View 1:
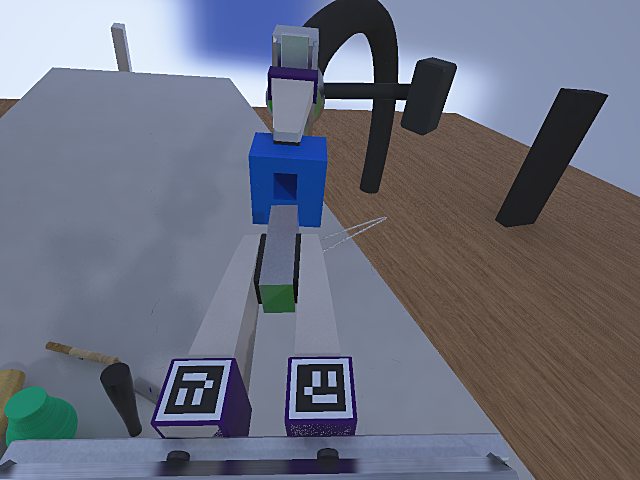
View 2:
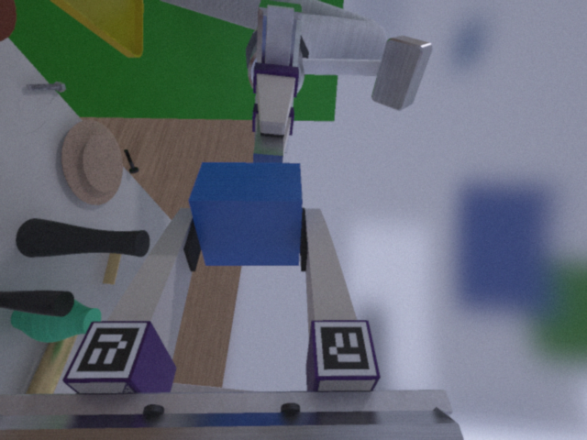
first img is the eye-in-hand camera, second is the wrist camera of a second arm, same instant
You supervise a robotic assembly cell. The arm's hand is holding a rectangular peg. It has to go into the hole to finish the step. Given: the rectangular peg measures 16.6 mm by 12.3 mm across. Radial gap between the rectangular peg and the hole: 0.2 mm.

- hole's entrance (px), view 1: (285, 187)
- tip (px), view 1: (285, 219)
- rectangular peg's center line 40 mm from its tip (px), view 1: (279, 282)
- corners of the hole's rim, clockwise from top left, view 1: (273, 172), (297, 174), (296, 200), (273, 199)
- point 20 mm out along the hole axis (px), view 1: (282, 209)
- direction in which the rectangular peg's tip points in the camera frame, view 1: [-0.01, -0.67, 0.75]
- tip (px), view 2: (267, 164)
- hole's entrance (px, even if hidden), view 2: (264, 199)
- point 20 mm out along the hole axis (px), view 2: (265, 176)
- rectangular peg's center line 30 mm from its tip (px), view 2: (269, 138)
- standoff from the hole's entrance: 28.9 mm
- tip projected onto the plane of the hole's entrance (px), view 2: (265, 195)
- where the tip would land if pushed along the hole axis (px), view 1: (289, 186)

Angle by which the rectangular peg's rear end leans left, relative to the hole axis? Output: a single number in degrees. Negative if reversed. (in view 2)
0

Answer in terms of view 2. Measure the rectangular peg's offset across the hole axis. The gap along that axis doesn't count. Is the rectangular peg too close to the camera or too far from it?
Too close

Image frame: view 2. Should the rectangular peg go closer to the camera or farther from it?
Farther

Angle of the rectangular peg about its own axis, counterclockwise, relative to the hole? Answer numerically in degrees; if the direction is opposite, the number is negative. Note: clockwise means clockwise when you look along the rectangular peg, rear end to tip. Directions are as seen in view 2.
5
